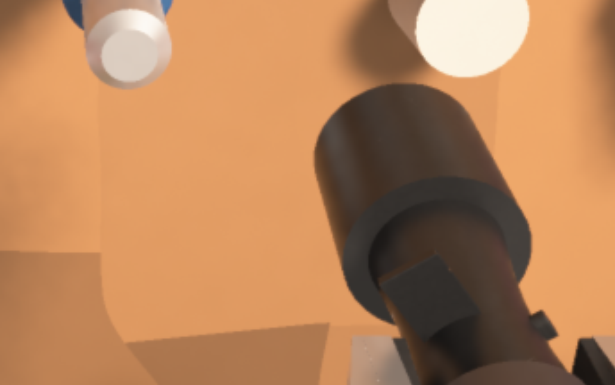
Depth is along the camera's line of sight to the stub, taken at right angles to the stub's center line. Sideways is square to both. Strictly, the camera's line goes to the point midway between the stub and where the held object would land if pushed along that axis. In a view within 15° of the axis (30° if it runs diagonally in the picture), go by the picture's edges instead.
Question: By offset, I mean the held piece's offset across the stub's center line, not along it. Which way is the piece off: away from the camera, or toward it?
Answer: away
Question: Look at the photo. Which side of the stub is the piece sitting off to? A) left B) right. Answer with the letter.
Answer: B
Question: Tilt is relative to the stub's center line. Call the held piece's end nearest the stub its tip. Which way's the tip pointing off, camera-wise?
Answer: Toward the camera.
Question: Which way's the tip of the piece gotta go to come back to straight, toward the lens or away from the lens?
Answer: Away
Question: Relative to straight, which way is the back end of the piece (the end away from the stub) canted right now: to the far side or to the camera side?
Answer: Far side
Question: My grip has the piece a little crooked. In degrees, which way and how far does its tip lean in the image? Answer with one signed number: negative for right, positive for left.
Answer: -5°
